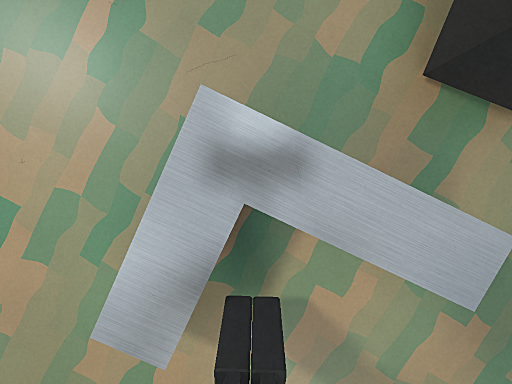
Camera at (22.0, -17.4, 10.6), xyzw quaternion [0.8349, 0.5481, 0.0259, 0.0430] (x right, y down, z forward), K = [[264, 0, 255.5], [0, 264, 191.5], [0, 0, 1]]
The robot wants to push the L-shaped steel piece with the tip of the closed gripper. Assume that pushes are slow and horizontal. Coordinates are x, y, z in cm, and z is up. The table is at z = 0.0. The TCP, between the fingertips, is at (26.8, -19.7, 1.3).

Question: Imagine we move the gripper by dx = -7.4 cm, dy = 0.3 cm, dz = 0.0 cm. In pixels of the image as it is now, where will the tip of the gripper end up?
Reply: (175, 119)

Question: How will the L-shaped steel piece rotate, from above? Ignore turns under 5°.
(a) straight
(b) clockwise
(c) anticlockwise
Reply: b

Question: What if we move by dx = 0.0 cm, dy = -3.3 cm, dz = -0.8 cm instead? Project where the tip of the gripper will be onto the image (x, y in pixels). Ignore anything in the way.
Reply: (178, 330)

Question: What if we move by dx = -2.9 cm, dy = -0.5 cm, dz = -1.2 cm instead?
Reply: (213, 237)

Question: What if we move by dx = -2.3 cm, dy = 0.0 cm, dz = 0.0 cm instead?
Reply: (226, 254)

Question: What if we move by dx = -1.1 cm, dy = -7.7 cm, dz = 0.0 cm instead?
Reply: (55, 361)
